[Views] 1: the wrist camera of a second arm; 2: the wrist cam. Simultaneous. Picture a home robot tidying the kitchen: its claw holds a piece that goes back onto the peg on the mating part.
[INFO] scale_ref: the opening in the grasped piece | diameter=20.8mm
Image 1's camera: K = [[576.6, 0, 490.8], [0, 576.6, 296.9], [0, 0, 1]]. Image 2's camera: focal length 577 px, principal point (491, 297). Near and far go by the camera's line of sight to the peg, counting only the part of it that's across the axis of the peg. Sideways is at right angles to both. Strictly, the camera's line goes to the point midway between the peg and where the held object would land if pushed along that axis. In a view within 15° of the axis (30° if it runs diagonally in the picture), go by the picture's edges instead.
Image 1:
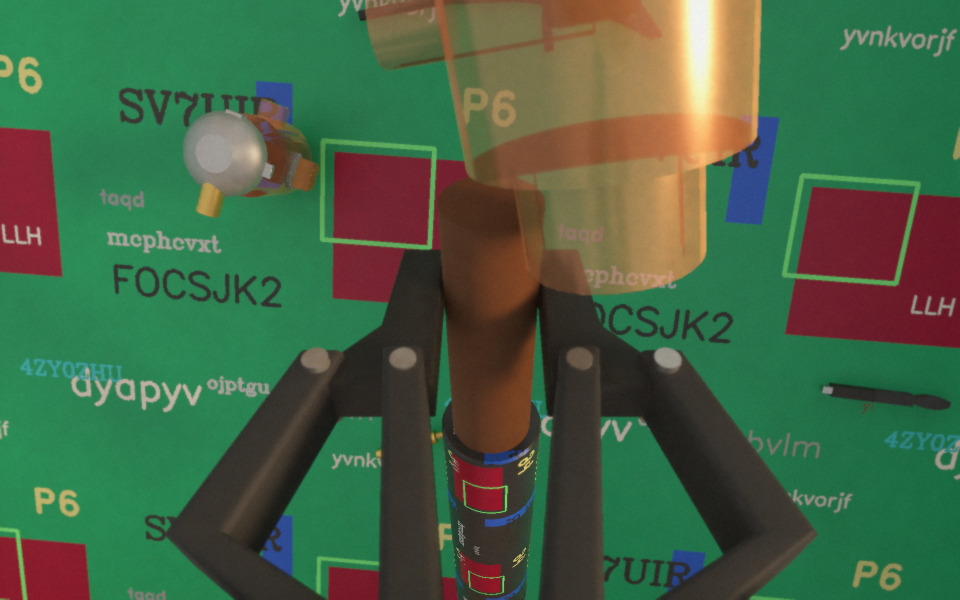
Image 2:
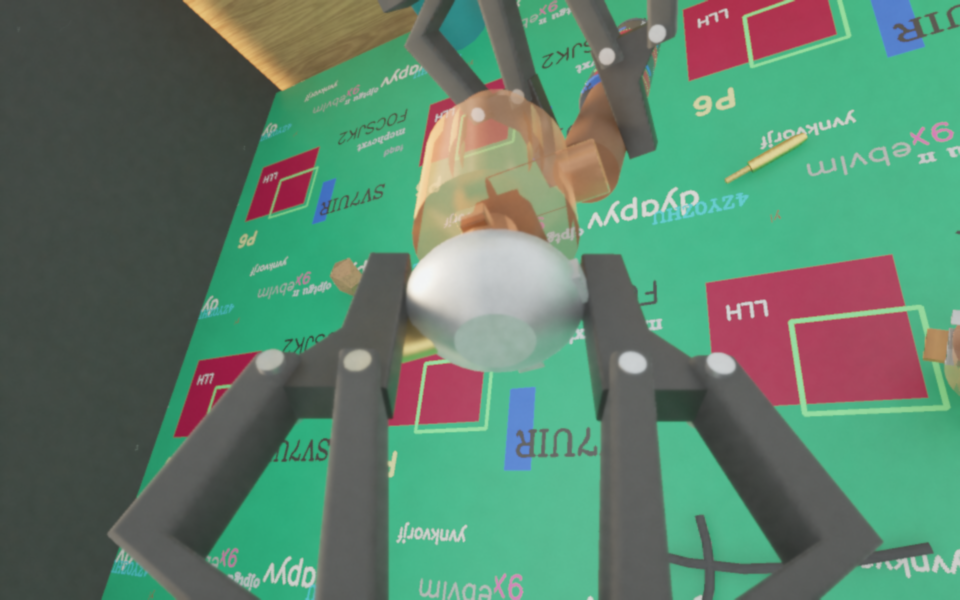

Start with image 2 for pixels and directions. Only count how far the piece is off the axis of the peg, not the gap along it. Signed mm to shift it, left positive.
-29.5 mm
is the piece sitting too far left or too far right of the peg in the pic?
too far left
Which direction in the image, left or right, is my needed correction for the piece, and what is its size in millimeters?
Right, 29.5 mm
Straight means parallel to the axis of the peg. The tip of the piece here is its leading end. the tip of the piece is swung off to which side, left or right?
left
